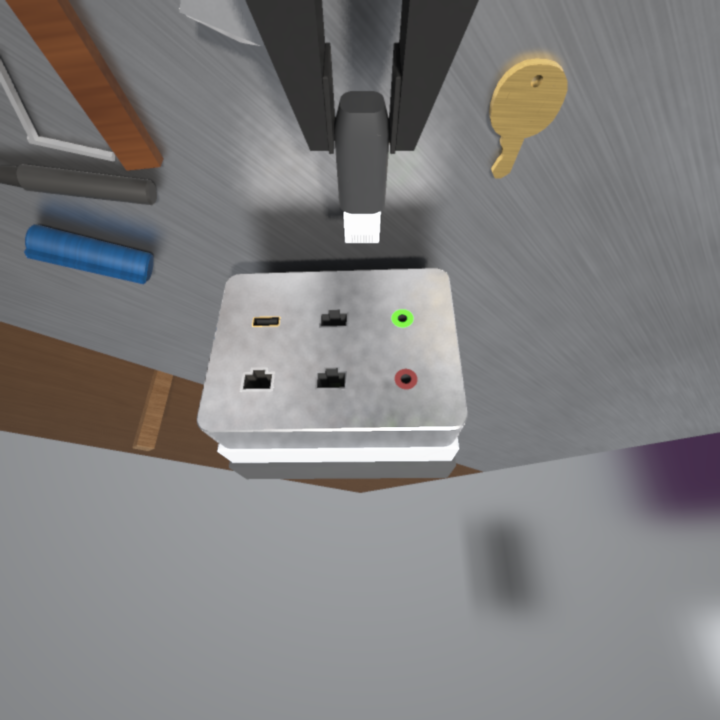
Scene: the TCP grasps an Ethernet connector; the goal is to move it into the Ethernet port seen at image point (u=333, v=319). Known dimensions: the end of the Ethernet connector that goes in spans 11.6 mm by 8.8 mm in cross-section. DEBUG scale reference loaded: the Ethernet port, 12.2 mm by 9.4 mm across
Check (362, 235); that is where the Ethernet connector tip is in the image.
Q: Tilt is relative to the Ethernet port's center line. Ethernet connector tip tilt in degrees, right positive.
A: -2
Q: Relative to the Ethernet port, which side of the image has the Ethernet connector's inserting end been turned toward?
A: Left
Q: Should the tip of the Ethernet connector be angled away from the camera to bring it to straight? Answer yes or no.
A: no
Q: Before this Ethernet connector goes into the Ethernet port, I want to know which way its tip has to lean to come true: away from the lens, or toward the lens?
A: Toward the lens
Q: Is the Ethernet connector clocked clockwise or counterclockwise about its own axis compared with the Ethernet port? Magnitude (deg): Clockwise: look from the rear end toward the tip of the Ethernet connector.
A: 0°
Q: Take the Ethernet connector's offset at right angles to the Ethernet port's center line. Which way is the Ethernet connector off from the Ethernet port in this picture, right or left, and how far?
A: Right, 15.6 mm
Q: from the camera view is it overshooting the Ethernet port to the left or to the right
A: to the right
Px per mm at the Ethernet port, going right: 2.1
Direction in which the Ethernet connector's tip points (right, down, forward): [0.00, 0.41, 0.91]
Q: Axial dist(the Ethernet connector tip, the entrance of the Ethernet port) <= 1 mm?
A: No
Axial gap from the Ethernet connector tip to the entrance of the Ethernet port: 50.4 mm
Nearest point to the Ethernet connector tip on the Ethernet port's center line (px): (318, 238)
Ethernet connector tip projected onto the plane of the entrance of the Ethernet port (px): (366, 317)
